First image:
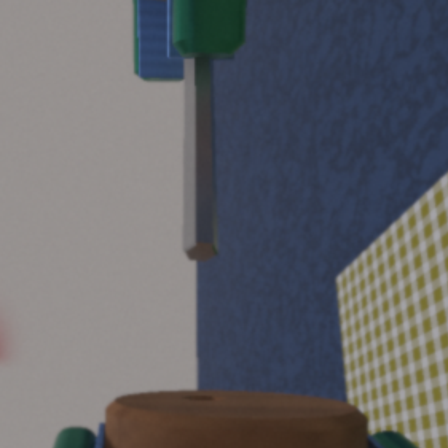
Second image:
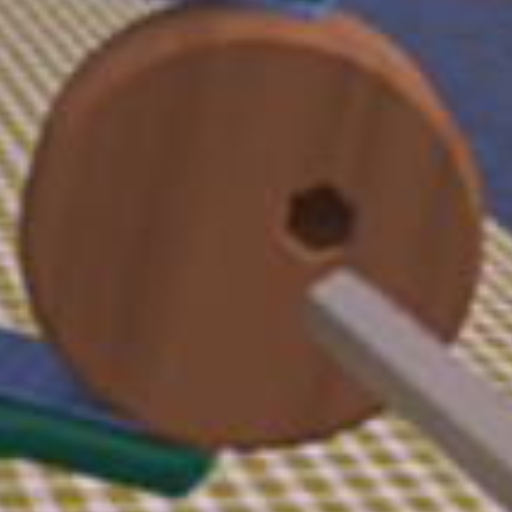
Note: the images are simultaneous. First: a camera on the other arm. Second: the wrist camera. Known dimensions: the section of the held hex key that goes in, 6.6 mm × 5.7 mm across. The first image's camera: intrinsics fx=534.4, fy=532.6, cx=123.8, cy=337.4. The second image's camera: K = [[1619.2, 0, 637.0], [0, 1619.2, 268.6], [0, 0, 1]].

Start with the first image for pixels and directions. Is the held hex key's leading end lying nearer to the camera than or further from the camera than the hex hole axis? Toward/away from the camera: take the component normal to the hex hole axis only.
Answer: nearer

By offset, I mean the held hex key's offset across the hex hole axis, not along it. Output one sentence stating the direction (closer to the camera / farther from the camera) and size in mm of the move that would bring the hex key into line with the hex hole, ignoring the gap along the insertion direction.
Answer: Move it 1.7 mm farther from the camera.

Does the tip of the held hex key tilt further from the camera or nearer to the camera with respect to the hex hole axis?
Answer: nearer

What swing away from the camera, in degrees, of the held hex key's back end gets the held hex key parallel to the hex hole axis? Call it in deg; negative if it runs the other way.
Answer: -25

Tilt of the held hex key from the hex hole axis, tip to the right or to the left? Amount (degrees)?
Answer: right, 1°
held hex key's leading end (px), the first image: [200, 253]
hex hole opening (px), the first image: [204, 397]
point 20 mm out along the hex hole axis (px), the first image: [205, 289]
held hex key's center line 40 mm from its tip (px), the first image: [199, 97]
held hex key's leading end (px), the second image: [334, 303]
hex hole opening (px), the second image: [320, 221]
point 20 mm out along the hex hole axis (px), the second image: [341, 293]
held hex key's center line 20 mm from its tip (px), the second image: [471, 422]
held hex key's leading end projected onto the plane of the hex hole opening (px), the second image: [306, 207]
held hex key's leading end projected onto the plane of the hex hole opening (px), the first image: [198, 398]

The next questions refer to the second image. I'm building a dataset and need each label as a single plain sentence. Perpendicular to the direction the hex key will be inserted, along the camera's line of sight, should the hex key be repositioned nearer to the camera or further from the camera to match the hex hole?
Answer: It should be repositioned further from the camera.

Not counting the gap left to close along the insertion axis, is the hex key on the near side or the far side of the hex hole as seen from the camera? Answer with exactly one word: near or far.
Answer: near

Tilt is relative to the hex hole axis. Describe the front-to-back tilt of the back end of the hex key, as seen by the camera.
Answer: Leaning away from the camera

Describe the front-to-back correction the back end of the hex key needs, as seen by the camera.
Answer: Leaning toward the camera
